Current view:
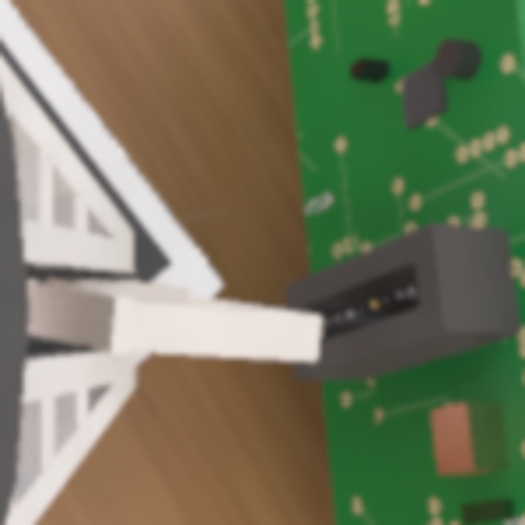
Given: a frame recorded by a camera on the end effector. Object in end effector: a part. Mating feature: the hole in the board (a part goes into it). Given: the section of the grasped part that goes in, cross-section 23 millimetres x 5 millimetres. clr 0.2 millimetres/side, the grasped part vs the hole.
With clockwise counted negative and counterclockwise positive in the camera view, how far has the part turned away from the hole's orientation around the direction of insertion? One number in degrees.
-18°

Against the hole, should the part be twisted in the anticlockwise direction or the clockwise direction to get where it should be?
anticlockwise

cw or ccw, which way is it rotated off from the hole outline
cw

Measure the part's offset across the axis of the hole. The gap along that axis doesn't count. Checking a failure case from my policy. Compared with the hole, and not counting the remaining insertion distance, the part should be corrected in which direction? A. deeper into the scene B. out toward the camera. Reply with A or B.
A

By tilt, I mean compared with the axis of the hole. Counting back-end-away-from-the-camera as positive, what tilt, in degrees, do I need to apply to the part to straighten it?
3 degrees

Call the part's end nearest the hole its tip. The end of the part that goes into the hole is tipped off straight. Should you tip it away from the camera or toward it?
toward

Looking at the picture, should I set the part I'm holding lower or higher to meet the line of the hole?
higher

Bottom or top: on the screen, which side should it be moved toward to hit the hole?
top

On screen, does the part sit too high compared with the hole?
No

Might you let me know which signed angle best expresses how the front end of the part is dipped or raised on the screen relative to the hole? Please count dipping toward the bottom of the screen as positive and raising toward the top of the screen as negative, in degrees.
+2°

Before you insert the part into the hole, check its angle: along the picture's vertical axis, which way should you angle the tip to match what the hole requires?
Up

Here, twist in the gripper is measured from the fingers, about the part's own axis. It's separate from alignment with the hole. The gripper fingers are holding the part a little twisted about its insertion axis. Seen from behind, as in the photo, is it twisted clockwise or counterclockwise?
Clockwise

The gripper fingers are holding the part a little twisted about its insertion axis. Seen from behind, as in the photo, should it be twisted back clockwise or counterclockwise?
Counterclockwise
